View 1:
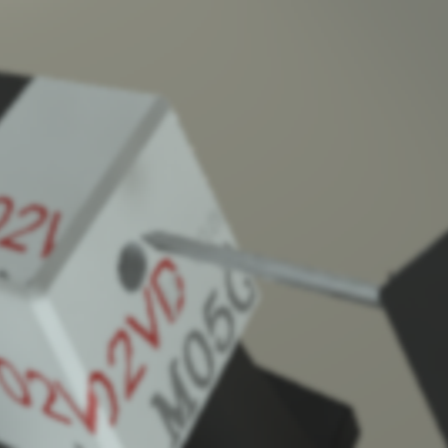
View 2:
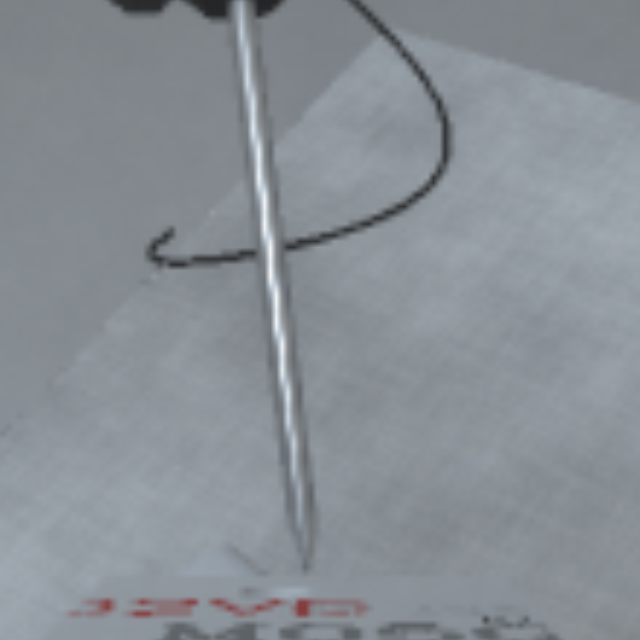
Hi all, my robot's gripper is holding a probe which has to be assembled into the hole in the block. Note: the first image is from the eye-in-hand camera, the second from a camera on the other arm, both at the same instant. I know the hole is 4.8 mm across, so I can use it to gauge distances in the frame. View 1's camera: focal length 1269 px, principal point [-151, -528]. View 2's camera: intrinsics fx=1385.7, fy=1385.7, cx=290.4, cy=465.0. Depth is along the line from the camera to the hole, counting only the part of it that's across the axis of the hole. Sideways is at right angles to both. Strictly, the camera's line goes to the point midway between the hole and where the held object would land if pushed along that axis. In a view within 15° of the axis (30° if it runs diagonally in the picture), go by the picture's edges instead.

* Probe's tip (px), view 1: [140, 236]
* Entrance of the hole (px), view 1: [132, 266]
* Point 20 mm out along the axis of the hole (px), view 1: [303, 314]
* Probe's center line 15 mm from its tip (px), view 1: [245, 262]
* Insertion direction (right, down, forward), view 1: [-0.63, 0.24, 0.74]
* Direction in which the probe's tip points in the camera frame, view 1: [-0.48, 0.32, 0.82]
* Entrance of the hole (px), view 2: [276, 592]
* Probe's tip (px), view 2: [308, 571]
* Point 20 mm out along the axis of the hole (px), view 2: [275, 260]
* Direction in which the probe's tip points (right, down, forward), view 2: [0.12, 0.99, -0.10]
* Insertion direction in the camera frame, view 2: [0.00, 1.00, 0.06]
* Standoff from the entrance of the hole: 1.0 mm
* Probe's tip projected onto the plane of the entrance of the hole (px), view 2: [308, 587]
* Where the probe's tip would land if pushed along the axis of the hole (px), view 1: [133, 234]

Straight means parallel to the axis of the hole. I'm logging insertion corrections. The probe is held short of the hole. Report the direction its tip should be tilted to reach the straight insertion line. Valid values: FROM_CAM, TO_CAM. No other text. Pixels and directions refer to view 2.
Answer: FROM_CAM

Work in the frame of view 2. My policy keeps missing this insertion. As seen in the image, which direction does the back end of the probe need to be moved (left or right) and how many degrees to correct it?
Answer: Right, 6.8 degrees

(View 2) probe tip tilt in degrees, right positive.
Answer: 6.8

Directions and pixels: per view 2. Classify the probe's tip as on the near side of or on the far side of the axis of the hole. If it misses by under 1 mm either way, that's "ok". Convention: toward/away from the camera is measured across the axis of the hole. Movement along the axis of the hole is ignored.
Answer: Far side

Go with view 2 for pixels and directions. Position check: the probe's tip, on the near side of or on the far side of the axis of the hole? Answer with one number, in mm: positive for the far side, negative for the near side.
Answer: +2.1

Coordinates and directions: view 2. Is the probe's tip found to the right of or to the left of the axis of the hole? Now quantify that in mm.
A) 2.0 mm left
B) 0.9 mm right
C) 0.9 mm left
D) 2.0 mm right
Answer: D

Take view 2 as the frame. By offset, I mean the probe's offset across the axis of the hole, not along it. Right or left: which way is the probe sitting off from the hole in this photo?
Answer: right
